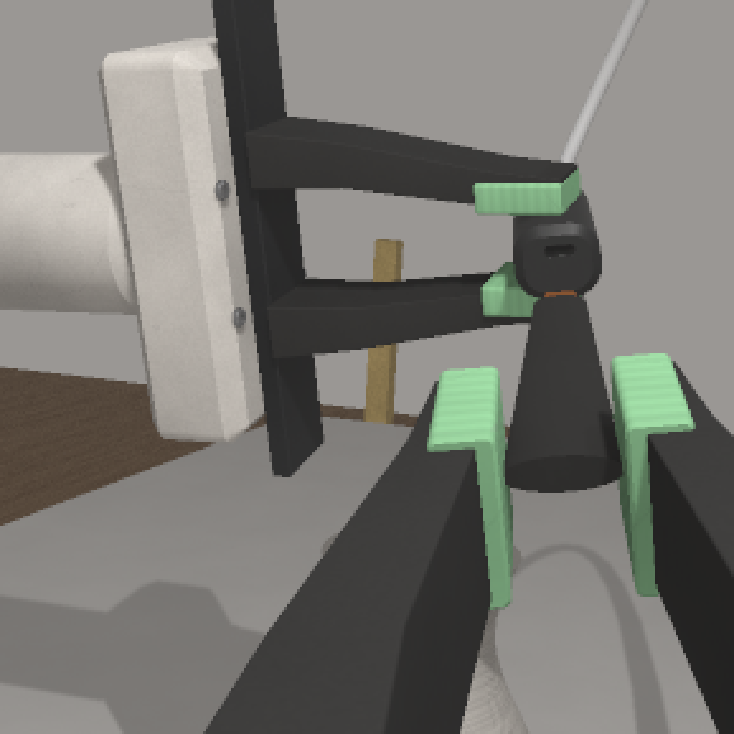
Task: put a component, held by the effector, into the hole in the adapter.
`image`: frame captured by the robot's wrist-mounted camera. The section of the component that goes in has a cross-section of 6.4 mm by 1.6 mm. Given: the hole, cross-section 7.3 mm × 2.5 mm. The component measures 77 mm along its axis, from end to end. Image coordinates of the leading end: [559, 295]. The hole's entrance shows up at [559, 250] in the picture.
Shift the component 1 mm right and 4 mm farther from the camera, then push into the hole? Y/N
Yes. It's already straight, so go ahead.
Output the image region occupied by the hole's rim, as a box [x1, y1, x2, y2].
[544, 244, 575, 256]
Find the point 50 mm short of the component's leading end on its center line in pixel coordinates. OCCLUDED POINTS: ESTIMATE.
[561, 393]
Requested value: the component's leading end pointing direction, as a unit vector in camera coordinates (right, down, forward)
[0.03, -0.24, 0.97]
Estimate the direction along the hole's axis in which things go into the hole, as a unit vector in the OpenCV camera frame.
[0.00, -0.26, 0.97]
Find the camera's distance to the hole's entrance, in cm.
25.4 cm
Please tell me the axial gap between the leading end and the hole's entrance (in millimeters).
45 mm
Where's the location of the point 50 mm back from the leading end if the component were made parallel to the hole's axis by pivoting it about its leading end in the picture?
[571, 398]
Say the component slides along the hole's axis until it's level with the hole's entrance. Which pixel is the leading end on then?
[552, 236]
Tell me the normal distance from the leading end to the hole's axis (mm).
4 mm
